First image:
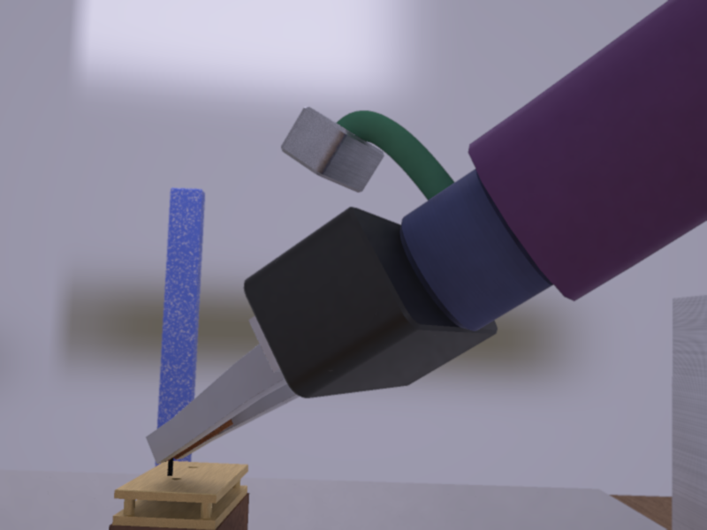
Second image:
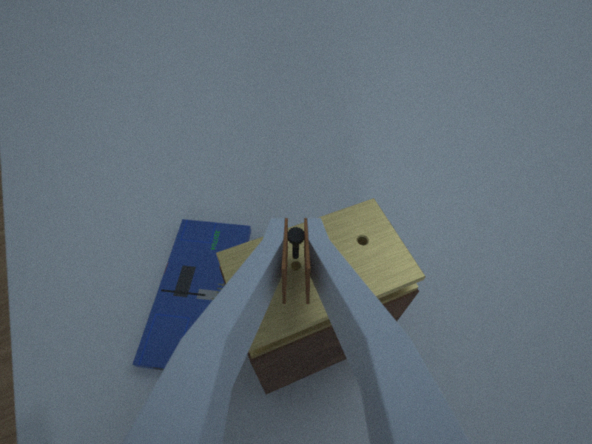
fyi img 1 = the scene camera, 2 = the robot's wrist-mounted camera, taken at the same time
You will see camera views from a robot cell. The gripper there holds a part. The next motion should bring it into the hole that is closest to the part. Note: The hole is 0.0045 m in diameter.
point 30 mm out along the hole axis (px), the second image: (296, 229)
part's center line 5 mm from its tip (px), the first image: (170, 465)
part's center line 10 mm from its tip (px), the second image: (295, 245)
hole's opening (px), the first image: (176, 478)
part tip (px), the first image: (169, 475)
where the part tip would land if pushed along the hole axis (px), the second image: (295, 257)
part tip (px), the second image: (295, 256)
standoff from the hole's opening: 1.2 mm
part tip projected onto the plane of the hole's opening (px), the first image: (169, 478)
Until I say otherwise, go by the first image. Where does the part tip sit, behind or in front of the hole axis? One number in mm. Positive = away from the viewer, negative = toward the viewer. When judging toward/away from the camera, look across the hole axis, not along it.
2.1
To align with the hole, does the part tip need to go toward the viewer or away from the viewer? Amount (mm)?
2.1 mm toward
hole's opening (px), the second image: (296, 264)
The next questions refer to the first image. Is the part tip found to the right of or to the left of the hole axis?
left
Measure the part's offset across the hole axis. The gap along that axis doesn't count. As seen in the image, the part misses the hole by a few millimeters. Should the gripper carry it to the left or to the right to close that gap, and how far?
To the right, 3.1 mm
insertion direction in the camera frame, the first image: [-0.04, 1.00, -0.09]
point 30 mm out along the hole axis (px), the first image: (179, 416)
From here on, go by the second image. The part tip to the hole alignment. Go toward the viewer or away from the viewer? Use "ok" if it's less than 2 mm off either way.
toward
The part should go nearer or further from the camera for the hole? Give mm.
Nearer, 3.7 mm.
